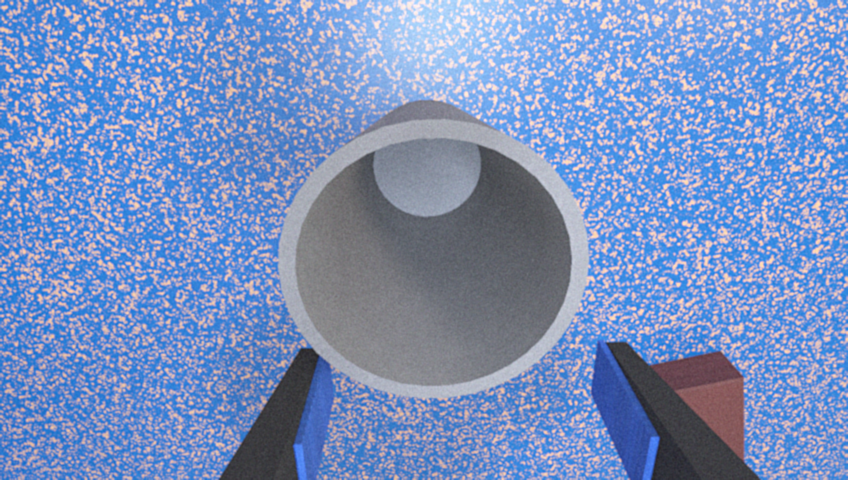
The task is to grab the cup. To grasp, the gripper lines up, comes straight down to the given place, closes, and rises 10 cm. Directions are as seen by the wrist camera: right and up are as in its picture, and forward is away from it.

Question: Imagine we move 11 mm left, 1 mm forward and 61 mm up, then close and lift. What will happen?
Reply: It's held firmly, and lifts cleanly.
